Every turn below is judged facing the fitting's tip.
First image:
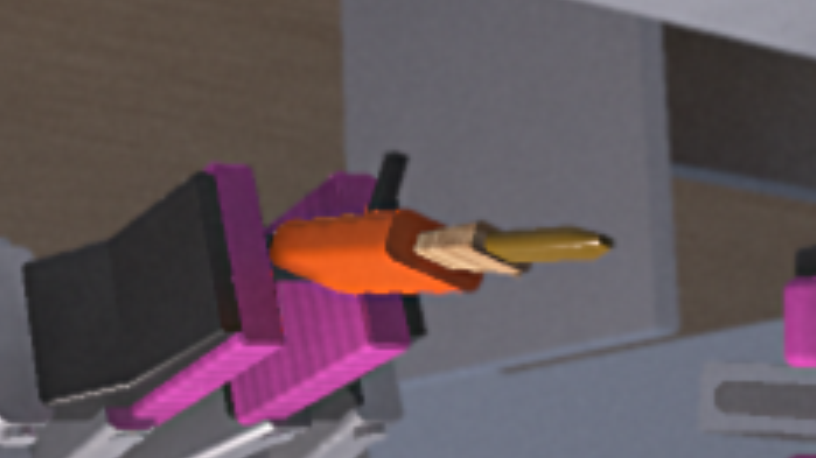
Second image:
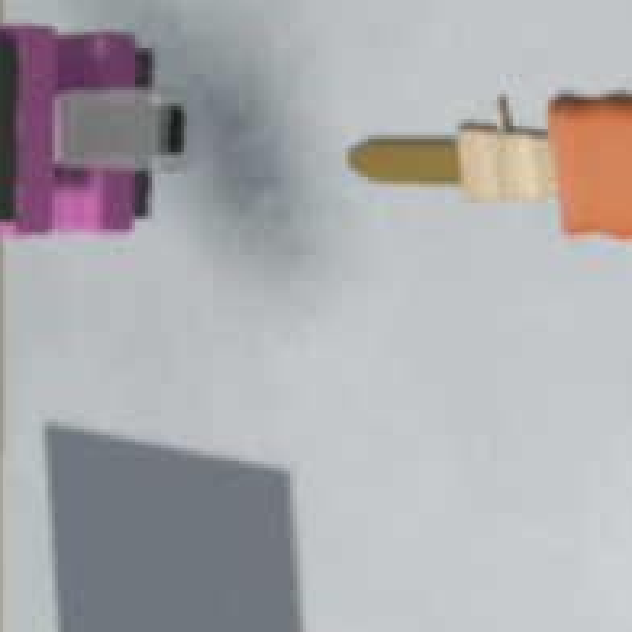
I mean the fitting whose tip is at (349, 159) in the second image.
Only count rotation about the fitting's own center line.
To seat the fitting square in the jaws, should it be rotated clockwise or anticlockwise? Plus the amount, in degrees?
17 degrees anticlockwise
